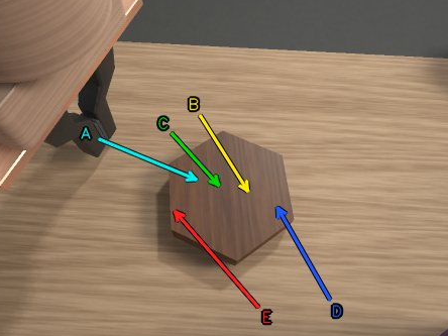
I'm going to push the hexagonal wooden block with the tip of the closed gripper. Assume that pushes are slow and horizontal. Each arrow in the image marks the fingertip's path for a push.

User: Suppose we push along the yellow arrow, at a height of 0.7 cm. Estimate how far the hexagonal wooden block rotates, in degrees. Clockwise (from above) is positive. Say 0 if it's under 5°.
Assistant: 19
